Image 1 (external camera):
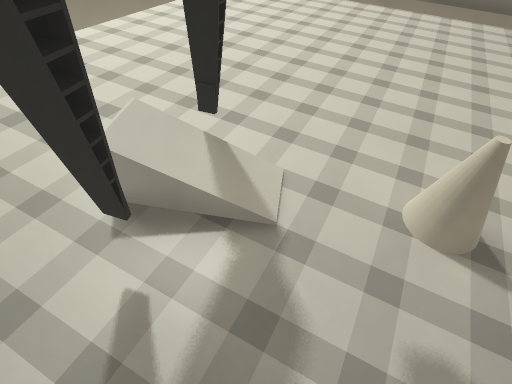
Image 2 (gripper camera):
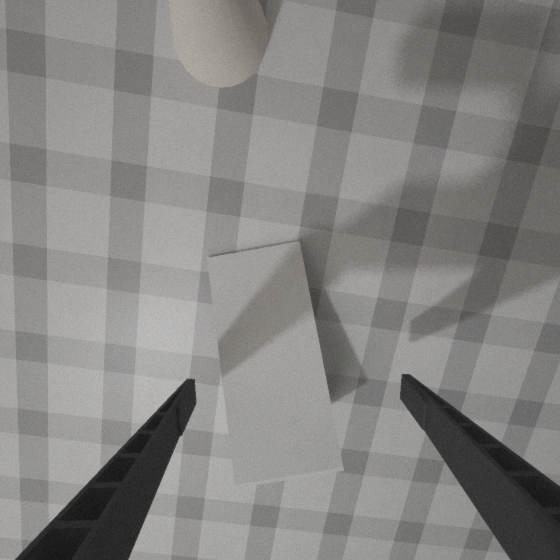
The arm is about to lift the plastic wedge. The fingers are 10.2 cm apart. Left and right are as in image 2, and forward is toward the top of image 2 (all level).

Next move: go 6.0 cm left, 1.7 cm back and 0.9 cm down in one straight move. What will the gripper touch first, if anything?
The plastic wedge
